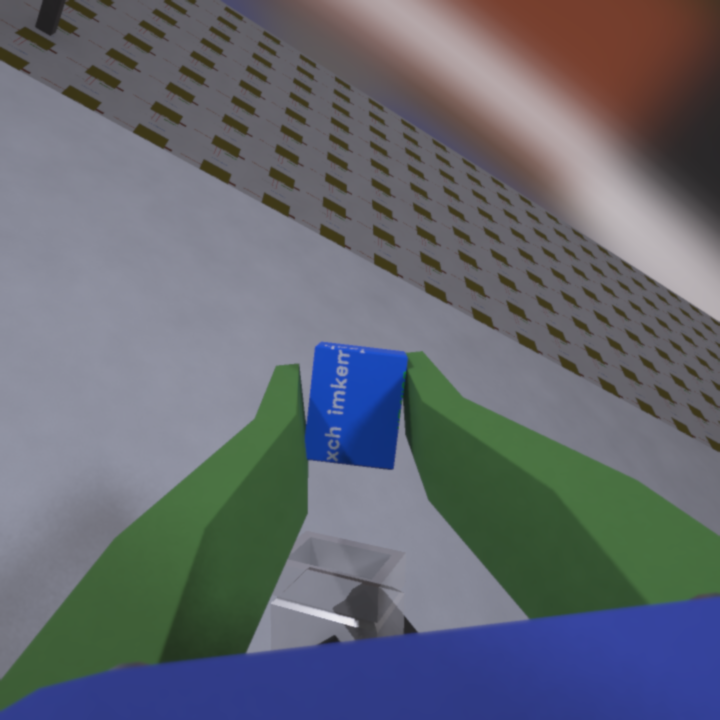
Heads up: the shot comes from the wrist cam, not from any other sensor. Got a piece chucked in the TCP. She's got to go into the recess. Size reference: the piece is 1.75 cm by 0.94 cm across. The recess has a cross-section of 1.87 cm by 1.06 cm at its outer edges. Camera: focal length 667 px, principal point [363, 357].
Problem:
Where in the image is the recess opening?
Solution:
[339, 556]

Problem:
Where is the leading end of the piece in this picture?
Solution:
[349, 459]

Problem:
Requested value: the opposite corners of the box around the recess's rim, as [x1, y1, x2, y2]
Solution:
[285, 537, 391, 579]

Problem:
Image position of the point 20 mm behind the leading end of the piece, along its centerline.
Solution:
[360, 359]

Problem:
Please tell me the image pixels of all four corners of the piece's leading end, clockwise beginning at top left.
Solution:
[307, 448], [392, 458], [393, 471], [302, 460]

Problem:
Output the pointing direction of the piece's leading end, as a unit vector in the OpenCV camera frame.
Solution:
[-0.12, 0.99, 0.10]

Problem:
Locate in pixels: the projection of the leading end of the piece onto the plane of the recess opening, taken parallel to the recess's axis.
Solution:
[347, 555]

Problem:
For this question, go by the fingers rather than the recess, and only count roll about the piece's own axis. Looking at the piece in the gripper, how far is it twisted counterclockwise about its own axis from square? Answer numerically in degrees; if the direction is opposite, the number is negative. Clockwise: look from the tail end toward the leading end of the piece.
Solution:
-5

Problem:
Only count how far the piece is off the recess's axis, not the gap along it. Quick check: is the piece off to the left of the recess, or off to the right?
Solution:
It's off to the right.

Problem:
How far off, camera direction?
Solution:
0.7 mm too far from the camera.

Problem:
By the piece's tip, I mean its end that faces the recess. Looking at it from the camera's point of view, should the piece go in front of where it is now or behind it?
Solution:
front

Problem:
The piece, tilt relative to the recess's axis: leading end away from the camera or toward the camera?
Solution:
Toward

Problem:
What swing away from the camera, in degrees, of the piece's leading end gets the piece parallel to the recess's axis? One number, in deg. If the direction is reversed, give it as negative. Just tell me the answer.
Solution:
5

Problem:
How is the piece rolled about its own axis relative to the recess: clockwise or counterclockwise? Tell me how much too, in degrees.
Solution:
Counterclockwise, 22°

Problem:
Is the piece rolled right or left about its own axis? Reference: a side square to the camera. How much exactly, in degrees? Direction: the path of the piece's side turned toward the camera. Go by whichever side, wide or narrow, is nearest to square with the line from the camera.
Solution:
Left, 1°
